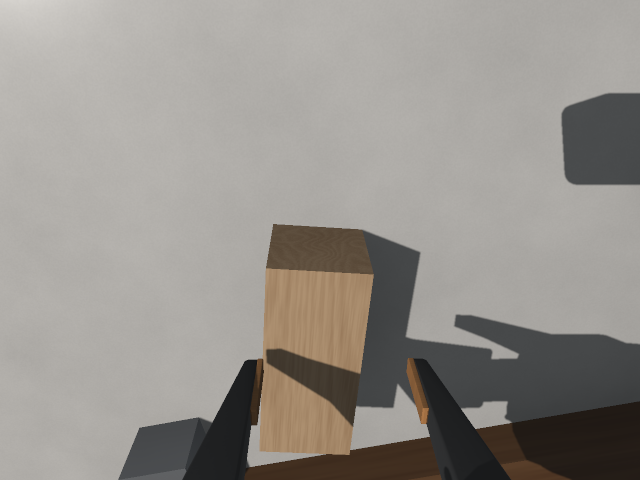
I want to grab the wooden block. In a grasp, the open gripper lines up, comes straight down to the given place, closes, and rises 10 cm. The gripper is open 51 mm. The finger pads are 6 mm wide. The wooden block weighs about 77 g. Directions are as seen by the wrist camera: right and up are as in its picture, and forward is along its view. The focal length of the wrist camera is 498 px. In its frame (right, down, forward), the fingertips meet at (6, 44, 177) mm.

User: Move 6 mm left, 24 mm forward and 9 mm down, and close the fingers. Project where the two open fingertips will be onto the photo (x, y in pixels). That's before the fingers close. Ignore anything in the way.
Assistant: (254, 371) and (381, 371)

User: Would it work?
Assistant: Yes
